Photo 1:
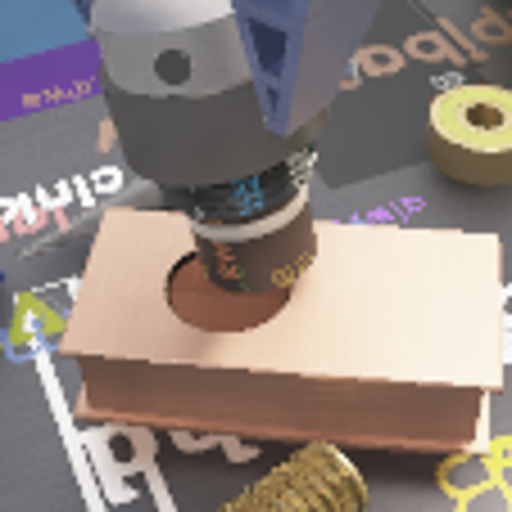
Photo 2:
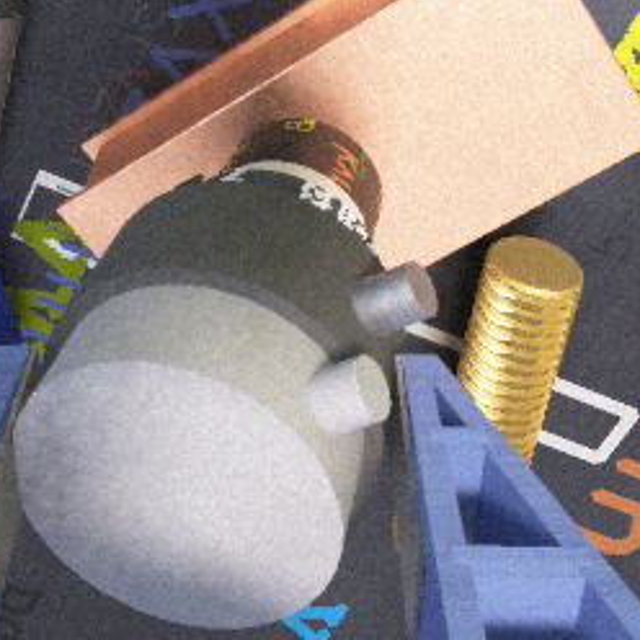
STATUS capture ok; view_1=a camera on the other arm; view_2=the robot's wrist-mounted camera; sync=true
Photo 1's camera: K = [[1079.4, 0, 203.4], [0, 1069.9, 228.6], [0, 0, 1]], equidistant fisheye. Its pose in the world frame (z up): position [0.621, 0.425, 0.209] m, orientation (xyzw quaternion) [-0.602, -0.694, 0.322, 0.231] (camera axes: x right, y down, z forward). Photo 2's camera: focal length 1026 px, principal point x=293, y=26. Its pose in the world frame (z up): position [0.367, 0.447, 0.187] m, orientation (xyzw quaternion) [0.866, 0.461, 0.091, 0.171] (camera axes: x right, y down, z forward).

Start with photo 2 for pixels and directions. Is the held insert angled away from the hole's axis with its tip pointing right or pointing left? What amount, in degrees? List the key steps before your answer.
Tip at x=306, y=184
50 mm back along its center line: x=221, y=382
If it were straight, that would be at x=310, y=385
The difference has a component of 89.1 px left
At about 7.64 px/mm, that's 89.1 / 7.64 = 11.7 mm
Its rear end leans asin(11.7 / 50) = 14° that way, so its tip points right
=> right, 14°
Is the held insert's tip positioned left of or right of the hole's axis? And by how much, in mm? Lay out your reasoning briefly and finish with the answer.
Tip at x=306, y=184, hole at x=289, y=212
Gap along the axis ≈ 4.3 mm
Pushed straight in, it lands at x=305, y=172
Its miss has a component of 17.0 px right
Scale that way ≈ 5.53 px/mm
Offset = 17.0 / 5.53 = 3.1 mm
=> right, 3.1 mm
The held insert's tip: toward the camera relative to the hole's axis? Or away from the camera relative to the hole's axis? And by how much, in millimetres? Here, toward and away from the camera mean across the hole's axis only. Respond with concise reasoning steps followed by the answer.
Photo 2: tip at x=306, y=184, hole at x=289, y=212
Photo 1: tip at x=261, y=258, hole at x=228, y=285
Let g be the gap along the axis, d the offset away from photo 2's camera, and s the offset to the right in photo 2
s ≈ 3.1 mm
In photo 2 it looks -4.8 mm out along the axis: 0.54 g + 0.84 d - 0.01 s = -4.8
In photo 1 it looks 5.6 mm out along the axis: 0.69 g - 0.51 d - 0.52 s = 5.6
Solving: g = 4.2 mm, d = -8.4 mm
=> toward, 8.4 mm
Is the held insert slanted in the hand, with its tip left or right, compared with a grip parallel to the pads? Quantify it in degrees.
right, 13°
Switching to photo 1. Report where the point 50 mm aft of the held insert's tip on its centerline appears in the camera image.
x=209, y=72
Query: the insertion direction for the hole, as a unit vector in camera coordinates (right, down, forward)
[0.07, 0.72, 0.69]
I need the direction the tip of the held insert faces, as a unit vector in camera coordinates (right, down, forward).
[0.24, 0.80, 0.55]
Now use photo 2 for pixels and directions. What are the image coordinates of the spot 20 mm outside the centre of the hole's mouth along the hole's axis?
x=288, y=278
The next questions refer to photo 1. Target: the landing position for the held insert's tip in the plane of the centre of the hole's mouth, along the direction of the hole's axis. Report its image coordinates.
x=261, y=271
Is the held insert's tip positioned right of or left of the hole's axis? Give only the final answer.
right
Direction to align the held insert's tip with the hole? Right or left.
left
